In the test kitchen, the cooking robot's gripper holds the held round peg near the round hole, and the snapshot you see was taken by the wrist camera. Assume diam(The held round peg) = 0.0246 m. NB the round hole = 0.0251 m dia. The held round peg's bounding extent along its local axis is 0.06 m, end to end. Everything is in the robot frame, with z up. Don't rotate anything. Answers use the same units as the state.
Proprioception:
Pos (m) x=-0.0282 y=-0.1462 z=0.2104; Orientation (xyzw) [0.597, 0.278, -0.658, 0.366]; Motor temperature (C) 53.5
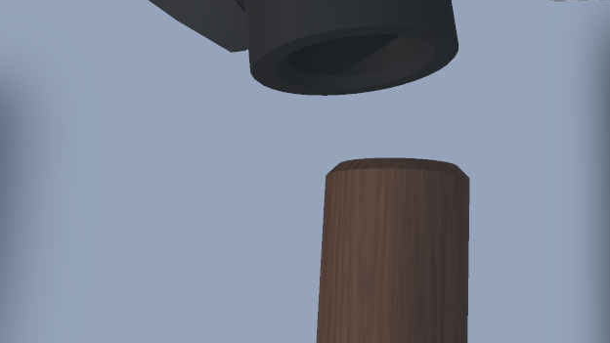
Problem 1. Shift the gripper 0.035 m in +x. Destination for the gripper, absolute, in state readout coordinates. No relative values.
x=0.0068 y=-0.1462 z=0.2104
